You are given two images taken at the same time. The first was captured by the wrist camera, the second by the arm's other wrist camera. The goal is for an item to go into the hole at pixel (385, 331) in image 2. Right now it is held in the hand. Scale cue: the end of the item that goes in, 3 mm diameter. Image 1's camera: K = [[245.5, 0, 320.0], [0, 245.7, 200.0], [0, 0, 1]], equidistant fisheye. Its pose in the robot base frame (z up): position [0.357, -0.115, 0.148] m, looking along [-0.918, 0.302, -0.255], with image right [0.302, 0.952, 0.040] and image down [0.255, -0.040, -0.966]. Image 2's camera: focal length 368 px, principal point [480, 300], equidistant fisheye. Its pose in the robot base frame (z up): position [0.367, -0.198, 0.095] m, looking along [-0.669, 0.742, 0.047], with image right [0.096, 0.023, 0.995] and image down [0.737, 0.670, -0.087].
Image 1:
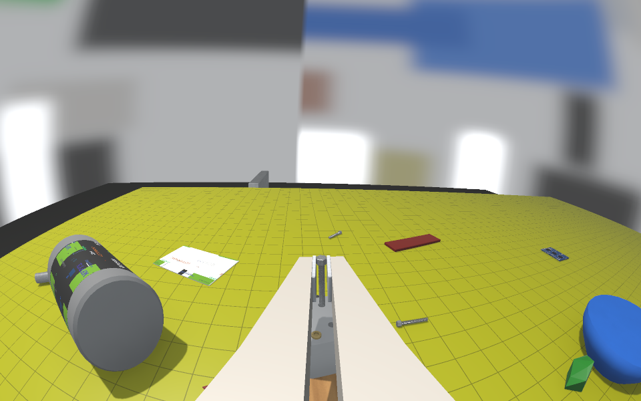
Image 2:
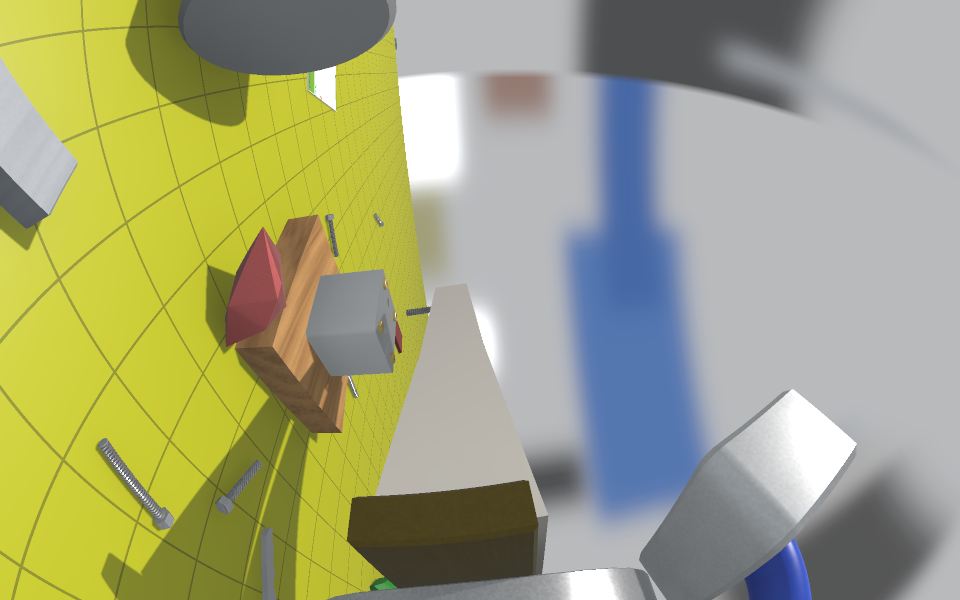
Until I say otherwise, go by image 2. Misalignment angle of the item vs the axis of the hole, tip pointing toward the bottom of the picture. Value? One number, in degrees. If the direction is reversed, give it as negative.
3.1
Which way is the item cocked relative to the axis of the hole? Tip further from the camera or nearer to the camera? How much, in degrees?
Further, 0.9°
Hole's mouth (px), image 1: [332, 324]
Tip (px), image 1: [322, 304]
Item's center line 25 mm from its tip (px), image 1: [321, 260]
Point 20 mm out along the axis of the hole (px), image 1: [334, 293]
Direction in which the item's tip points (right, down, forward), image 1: [0.01, 0.97, 0.24]
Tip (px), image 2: [406, 313]
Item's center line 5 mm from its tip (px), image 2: [418, 311]
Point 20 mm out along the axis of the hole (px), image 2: [432, 327]
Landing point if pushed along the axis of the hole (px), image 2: [384, 314]
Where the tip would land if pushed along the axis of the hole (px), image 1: [321, 318]
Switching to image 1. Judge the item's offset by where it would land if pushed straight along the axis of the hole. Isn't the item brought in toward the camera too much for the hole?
No
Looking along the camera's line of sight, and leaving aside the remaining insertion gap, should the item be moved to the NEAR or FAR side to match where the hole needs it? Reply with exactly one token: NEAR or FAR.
NEAR
